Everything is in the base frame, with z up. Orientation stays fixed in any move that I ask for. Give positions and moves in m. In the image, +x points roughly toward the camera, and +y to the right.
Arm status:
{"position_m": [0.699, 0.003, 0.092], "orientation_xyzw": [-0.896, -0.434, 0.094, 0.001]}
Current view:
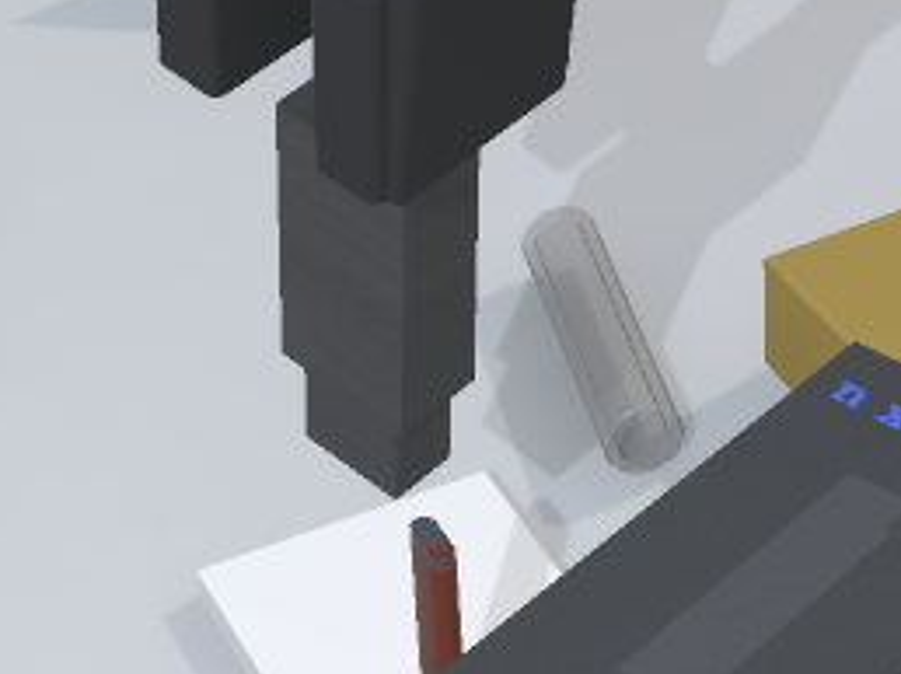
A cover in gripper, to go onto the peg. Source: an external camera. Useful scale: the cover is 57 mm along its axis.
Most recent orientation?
[-0.896, -0.434, 0.094, 0.001]
